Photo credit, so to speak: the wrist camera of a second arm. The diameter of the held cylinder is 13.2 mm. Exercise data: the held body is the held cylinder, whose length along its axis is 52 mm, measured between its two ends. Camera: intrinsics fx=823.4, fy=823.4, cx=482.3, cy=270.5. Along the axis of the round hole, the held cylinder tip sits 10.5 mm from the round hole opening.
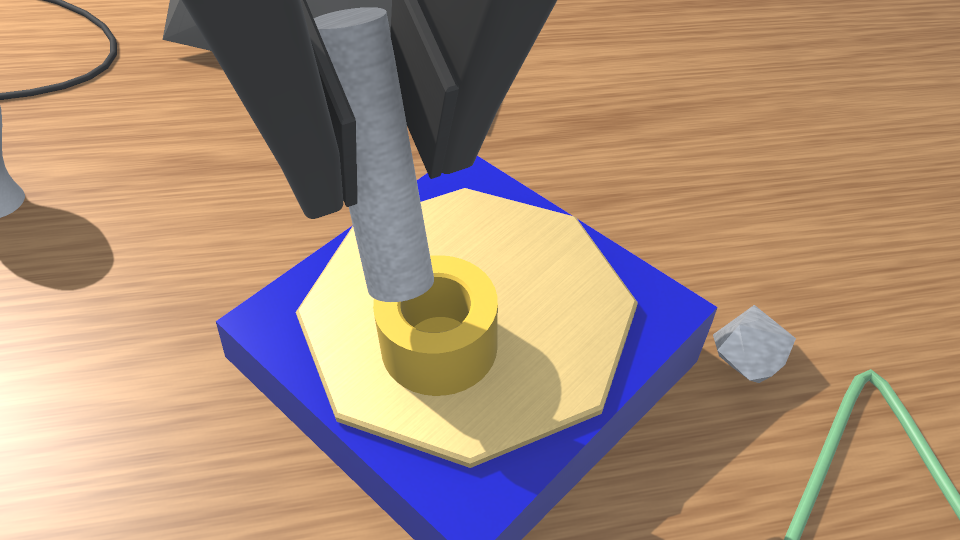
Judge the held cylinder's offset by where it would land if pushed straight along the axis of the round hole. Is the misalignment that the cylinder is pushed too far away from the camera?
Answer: No
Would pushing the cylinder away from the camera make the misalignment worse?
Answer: No
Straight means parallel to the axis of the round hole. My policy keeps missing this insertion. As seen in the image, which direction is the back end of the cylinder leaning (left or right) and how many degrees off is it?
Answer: Left, 4 degrees
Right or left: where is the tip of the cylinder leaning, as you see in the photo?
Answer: right
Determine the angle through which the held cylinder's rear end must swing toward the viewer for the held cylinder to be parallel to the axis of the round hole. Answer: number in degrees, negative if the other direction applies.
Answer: 20
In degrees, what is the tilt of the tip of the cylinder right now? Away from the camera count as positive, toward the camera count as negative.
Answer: -20°
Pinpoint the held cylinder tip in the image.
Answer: [400, 283]
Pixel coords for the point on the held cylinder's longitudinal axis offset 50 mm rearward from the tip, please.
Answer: [348, 28]
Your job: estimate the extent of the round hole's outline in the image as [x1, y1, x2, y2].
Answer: [400, 275, 470, 330]
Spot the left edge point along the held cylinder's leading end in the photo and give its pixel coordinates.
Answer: [367, 289]
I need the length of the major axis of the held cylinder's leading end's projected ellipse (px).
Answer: 67 px
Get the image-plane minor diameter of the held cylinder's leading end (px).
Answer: 33 px
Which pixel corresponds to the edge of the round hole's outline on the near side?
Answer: [439, 330]
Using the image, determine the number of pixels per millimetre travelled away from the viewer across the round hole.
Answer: 3.8
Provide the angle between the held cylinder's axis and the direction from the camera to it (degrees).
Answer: 60°
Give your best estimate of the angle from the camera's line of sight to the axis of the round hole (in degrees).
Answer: 38°
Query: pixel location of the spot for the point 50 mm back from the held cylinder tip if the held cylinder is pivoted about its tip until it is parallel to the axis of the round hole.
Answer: [372, 72]
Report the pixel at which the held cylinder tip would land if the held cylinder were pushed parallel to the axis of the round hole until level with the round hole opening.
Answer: [405, 316]
